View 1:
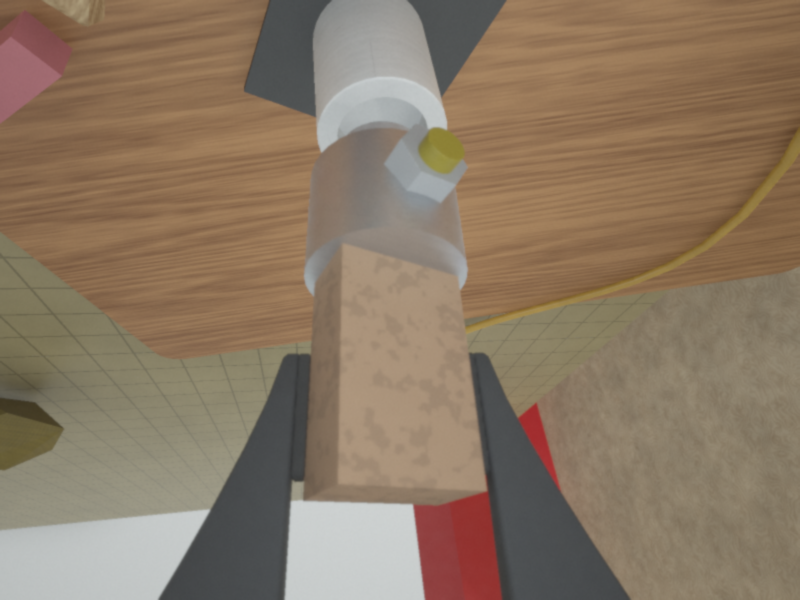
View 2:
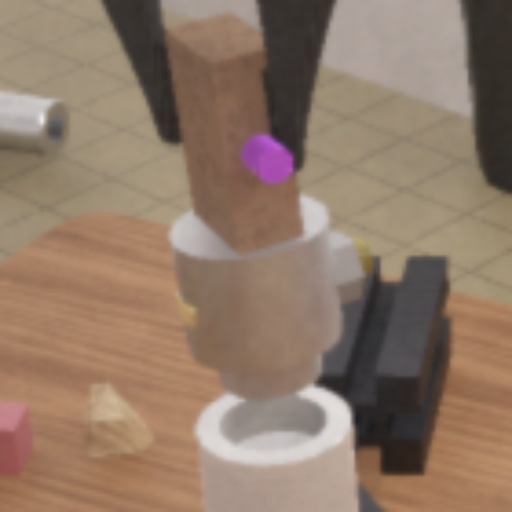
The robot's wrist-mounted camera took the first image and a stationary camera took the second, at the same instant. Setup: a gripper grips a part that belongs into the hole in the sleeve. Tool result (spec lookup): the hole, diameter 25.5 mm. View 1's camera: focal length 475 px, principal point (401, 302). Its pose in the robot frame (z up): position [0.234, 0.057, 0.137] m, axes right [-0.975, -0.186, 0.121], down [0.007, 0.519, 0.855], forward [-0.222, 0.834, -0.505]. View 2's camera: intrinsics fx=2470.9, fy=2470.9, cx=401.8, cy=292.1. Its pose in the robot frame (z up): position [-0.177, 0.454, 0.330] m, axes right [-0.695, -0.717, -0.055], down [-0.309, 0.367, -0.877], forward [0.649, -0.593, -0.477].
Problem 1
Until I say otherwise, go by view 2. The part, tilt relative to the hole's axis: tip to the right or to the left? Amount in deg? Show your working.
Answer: Tip at (271, 376)
50 mm back along its center line: (241, 179)
If it were straight, that would be at (253, 183)
The difference has a component of 11.2 px to the left
At about 4.49 px/mm, that's 11.2 / 4.49 = 2.5 mm
Its tail end leans asin(2.5 / 50) = 3° that way, so its tip points to the right
=> right, 3°

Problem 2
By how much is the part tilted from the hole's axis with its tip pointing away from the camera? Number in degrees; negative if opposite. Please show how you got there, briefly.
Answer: Tip at (271, 376)
50 mm back along its center line: (241, 179)
If it were straight, that would be at (253, 183)
The difference has a component of 5.1 px further from the camera
At about 1.95 px/mm, that's 5.1 / 1.95 = 2.6 mm
Its tail end leans asin(2.6 / 50) = 3° that way, so its tip points nearer to the camera
=> -3

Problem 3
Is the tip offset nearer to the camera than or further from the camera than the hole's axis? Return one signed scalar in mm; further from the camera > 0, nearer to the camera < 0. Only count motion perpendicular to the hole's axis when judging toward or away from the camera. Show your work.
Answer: View 2: tip at (271, 376), hole at (273, 421)
View 1: tip at (381, 157), hole at (383, 137)
Let g be the gap along the axis, d the offset away from view 2's camera, and s the offset to the right in view 2
s ≈ 0.5 mm
In view 2 it looks 10.4 mm out along the axis: 0.85 g + 0.52 d = 10.4
In view 1 it looks 4.9 mm out along the axis: 0.65 g - 0.62 d - 0.44 s = 4.9
Solving: g = 10.5 mm, d = 2.8 mm
=> 2.8
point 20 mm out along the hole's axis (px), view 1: (390, 189)
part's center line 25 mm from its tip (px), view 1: (384, 231)
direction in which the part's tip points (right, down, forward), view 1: [-0.05, -0.86, 0.51]
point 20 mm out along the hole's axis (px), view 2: (266, 347)
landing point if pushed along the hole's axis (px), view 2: (275, 415)
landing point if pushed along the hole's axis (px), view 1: (377, 130)
